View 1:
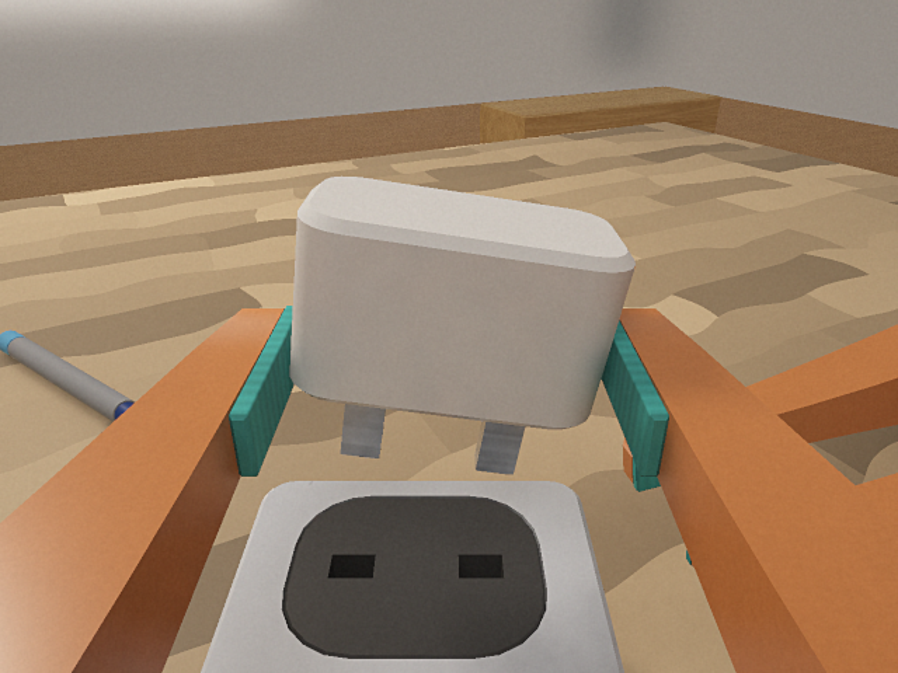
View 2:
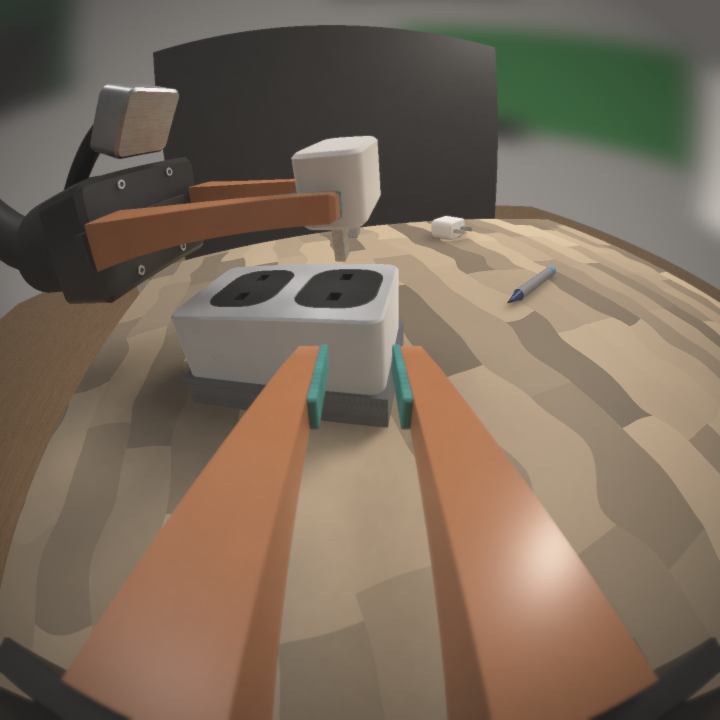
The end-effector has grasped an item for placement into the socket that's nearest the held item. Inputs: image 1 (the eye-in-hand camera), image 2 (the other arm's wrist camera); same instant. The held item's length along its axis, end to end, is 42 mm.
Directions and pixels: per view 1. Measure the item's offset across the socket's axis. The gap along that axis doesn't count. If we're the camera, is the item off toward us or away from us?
away from us
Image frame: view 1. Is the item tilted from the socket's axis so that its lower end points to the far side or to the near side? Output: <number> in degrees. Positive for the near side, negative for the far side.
0
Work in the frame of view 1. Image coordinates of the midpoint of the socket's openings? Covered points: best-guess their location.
(416, 566)
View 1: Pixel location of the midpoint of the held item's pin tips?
(427, 459)
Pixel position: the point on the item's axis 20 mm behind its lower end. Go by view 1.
(445, 354)
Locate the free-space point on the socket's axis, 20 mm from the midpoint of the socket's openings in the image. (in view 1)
(413, 475)
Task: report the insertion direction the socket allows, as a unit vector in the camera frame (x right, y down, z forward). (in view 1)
[0.00, 0.88, 0.48]
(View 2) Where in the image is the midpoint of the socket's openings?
(340, 286)
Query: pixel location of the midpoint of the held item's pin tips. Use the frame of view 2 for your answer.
(348, 246)
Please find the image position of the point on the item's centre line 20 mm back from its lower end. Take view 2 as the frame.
(344, 199)
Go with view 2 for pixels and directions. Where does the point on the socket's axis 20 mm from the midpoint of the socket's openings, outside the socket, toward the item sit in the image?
(336, 241)
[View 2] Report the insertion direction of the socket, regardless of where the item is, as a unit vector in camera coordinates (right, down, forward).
[0.06, 0.82, 0.58]
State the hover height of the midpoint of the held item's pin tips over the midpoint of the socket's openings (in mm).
18.7
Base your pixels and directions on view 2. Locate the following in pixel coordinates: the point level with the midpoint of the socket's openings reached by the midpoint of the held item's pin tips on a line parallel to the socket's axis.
(352, 288)
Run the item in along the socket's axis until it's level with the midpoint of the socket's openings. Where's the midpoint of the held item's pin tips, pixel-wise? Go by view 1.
(429, 541)
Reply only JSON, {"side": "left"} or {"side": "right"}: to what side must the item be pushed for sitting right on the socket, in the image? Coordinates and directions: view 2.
{"side": "left"}
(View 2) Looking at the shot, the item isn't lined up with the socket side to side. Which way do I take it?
Left
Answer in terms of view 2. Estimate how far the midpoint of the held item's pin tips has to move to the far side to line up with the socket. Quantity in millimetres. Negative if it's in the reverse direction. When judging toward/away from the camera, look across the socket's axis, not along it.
3.4
